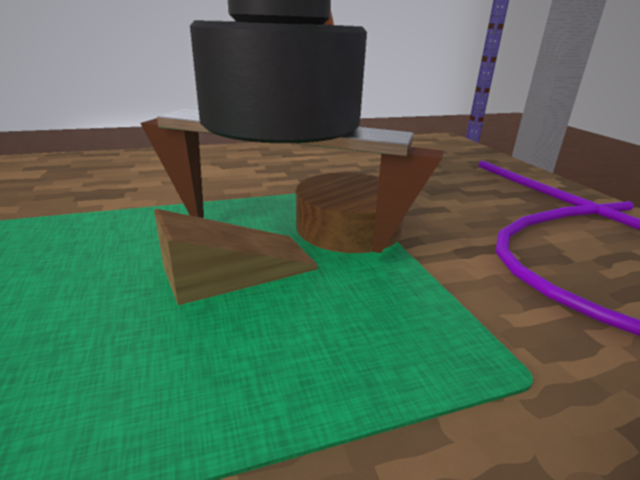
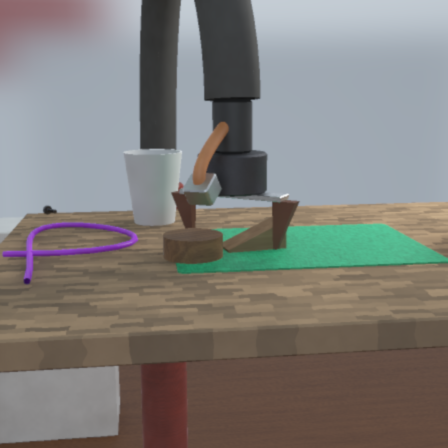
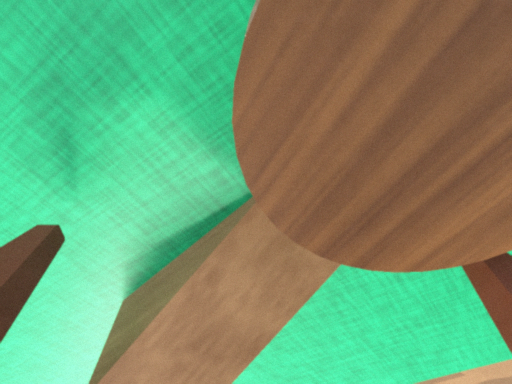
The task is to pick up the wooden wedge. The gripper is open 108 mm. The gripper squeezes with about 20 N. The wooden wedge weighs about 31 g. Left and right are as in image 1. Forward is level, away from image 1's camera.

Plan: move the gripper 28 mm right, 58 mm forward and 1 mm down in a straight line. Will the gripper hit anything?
Yes.
